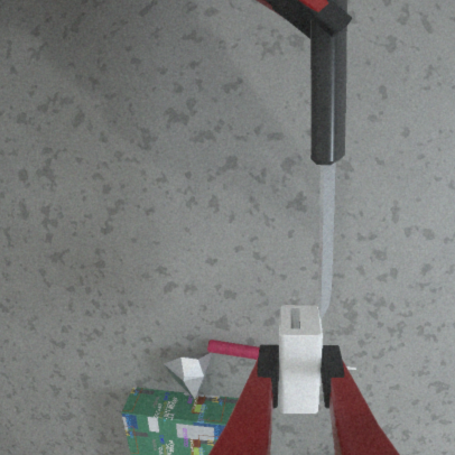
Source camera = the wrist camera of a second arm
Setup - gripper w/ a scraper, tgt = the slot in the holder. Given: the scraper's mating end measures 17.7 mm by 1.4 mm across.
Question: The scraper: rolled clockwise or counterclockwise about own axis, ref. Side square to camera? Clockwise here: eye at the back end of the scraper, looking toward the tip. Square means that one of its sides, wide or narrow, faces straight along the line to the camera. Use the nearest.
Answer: clockwise
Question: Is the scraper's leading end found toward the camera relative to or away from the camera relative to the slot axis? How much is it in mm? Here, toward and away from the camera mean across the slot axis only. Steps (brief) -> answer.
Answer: Tip at (324,312), slot at (295,317)
Gap along the axis ≈ 0.5 mm
Pushed straight in, it lands at (324,313)
Its miss has a component of 5.4 px away from the camera
Scale that way ≈ 0.99 px/mm
Offset = 5.4 / 0.99 = 5.5 mm
Answer: away, 5.5 mm
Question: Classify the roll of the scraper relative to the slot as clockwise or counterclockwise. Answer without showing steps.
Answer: clockwise
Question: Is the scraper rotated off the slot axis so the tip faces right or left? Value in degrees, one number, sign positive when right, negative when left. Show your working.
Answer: Tip at (324,312)
50 mm back along its center line: (327,209)
If it were straight, that would be at (329,208)
The difference has a component of 2.4 px left
At about 2.39 px/mm, that's 2.4 / 2.39 = 1.0 mm
Its back end leans asin(1.0 / 50) = 1° that way, so its tip points right
Answer: 1
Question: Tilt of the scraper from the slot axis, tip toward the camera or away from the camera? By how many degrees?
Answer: away, 3°
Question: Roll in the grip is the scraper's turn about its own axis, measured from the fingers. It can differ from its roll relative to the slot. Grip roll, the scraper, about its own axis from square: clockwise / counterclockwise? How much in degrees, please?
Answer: clockwise, 20°
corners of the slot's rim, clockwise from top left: (290,307), (299,308), (300,328), (290,328)
